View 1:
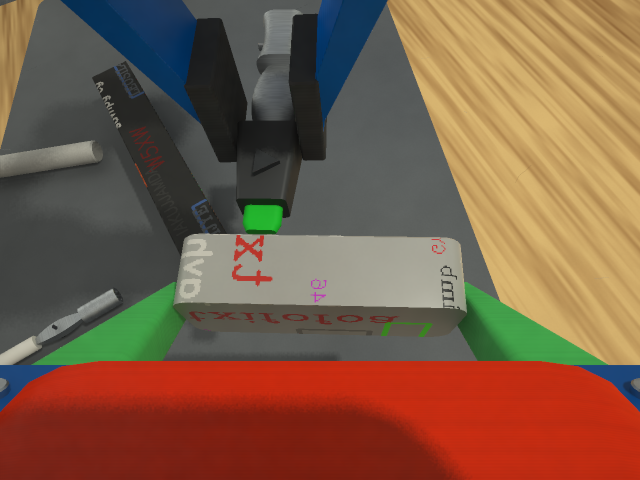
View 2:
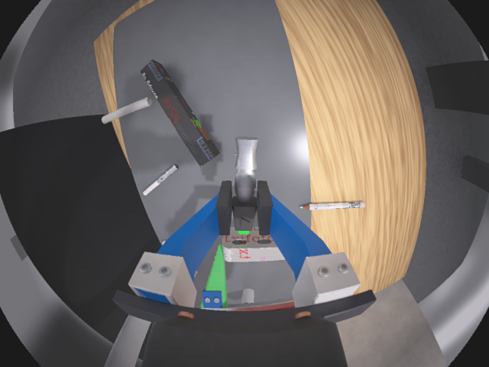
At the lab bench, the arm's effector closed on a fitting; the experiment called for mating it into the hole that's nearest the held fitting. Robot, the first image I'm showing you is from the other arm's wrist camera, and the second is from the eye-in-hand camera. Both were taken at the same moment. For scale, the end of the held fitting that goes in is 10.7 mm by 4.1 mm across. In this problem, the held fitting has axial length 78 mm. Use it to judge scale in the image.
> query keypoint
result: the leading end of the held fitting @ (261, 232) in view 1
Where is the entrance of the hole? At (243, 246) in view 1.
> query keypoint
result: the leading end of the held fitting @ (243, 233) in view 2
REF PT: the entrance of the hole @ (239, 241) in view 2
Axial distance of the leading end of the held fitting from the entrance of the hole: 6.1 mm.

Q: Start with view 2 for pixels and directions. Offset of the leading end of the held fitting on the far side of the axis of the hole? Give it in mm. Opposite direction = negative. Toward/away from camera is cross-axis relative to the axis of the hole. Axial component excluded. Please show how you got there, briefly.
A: View 2: leading end at (243, 233), hole at (239, 241)
View 1: leading end at (261, 232), hole at (243, 246)
Let g be the gap along the axis, d the offset away from view 2's camera, and s the offset to the right in view 2
s ≈ 3.1 mm
In view 2 it looks 7.5 mm out along the axis: 0.7 g + 0.71 d - 0.01 s = 7.5
In view 1 it looks 4.3 mm out along the axis: 0.92 g - 0.38 d + 0.09 s = 4.3
Solving: g = 6.2 mm, d = 4.5 mm
Final answer: 4.5
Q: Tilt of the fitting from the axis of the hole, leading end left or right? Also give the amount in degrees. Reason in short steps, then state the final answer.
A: Leading end at (243, 233)
50 mm back along its center line: (245, 178)
If it were straight, that would be at (244, 178)
The difference has a component of 1.3 px right
At about 1.45 px/mm, that's 1.3 / 1.45 = 0.9 mm
Its rear end leans asin(0.9 / 50) = 1° that way, so its leading end points left
Final answer: 1° left
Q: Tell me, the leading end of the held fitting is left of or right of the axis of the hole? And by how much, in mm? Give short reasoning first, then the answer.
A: Leading end at (243, 233), hole at (239, 241)
Gap along the axis ≈ 6.1 mm
Pushed straight in, it lands at (243, 238)
Its miss has a component of 3.7 px right
Scale that way ≈ 1.18 px/mm
Offset = 3.7 / 1.18 = 3.1 mm
Final answer: 3.1 mm right
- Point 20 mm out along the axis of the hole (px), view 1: (251, 179)
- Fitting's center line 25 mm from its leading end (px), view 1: (269, 154)
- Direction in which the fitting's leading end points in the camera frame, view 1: [-0.05, 0.91, -0.41]
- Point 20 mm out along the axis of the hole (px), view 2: (239, 223)
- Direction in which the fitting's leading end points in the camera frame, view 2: [-0.03, 0.90, 0.43]
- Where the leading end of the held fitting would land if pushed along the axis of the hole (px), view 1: (259, 253)
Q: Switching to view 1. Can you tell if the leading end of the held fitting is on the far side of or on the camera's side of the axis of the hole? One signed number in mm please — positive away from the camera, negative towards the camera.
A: 3.7
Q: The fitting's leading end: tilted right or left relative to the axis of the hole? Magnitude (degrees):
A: 1° left
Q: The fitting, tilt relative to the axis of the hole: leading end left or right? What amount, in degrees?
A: 1° left
